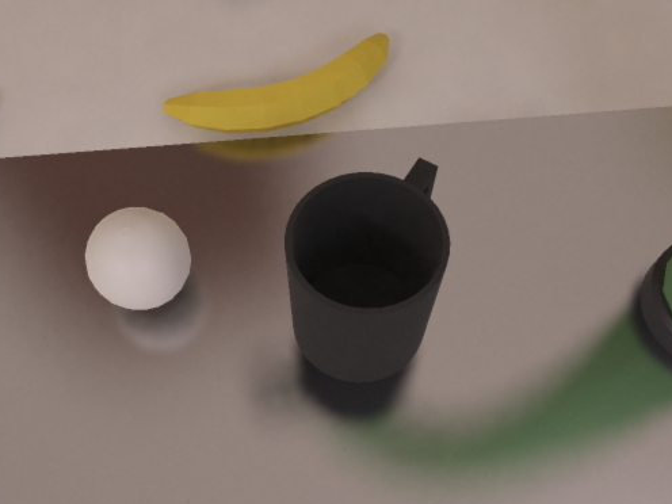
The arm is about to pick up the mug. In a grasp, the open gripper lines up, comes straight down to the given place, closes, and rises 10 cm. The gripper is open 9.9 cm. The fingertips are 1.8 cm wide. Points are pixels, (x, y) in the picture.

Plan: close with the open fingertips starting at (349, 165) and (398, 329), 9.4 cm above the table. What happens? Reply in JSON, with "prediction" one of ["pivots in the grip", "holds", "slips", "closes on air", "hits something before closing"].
{"prediction": "holds"}
